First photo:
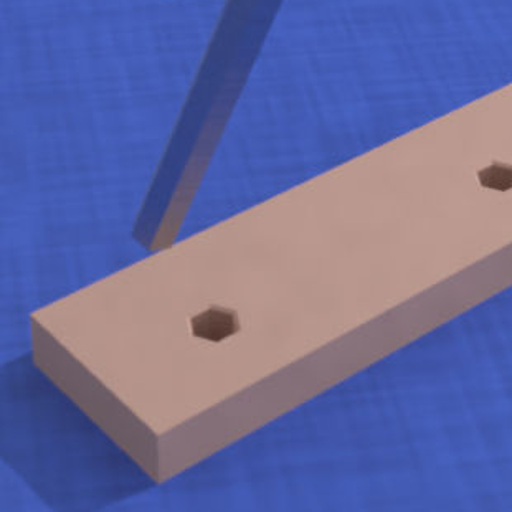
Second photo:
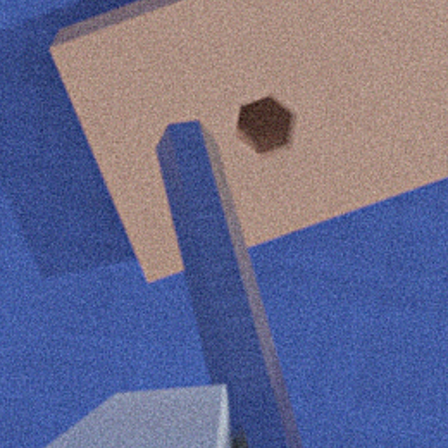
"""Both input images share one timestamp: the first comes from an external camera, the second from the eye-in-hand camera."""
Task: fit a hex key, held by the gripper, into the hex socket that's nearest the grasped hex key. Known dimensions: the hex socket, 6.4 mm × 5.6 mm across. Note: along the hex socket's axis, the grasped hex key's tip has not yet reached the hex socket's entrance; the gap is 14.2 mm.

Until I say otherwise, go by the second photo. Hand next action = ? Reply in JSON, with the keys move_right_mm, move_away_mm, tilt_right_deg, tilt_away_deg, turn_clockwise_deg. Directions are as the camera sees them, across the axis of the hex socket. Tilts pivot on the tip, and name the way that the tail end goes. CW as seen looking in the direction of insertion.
{"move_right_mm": 7.5, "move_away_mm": 1.3, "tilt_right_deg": -13, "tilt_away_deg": -15, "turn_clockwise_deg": -16}
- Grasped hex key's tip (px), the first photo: [152, 234]
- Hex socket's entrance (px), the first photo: [213, 322]
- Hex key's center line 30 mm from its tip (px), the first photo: [222, 73]
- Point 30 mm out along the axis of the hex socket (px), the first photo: [216, 131]
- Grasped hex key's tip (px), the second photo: [185, 142]
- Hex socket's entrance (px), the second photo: [263, 126]
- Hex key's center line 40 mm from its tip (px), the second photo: [254, 408]
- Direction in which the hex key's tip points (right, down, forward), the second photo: [-0.22, -0.53, 0.82]
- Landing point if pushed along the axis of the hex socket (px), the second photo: [193, 103]
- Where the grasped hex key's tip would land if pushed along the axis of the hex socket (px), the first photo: [153, 321]
